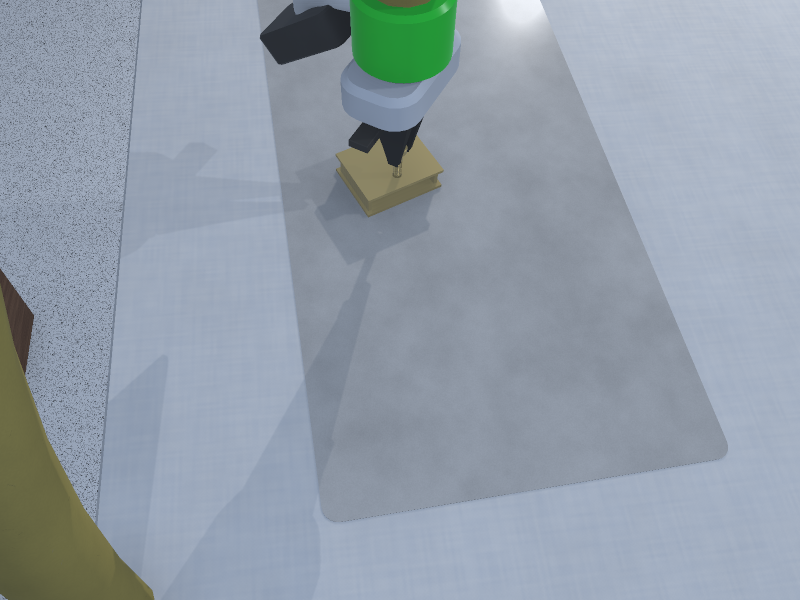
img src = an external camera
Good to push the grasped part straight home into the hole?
Yes. It's lined up and straight, so guide it straight in.

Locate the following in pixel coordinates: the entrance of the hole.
(397, 174)

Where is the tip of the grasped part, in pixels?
(397, 173)

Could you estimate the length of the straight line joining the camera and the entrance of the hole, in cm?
55.2 cm

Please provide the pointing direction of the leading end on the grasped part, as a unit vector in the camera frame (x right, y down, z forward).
[-0.06, 0.53, 0.85]

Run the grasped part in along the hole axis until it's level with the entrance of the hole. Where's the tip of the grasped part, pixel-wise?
(397, 174)
